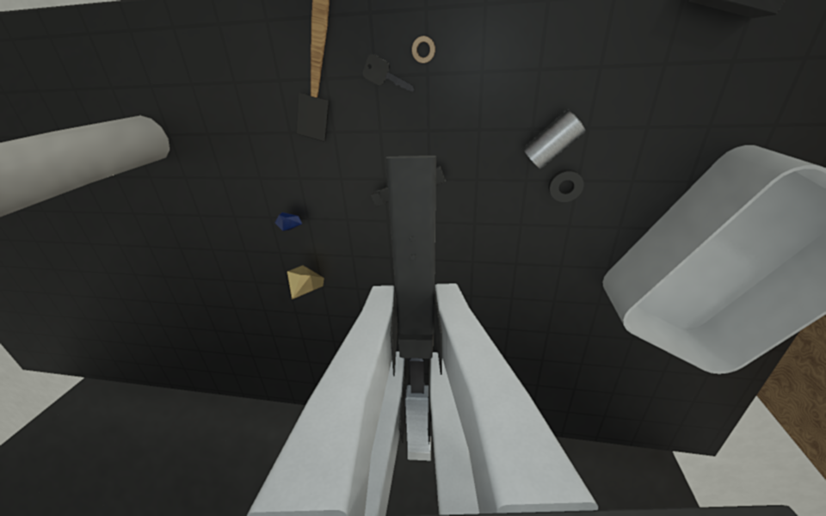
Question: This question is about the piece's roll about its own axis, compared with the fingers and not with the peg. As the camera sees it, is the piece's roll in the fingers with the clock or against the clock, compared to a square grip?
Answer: with the clock
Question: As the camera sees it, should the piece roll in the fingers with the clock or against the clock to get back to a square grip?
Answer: against the clock
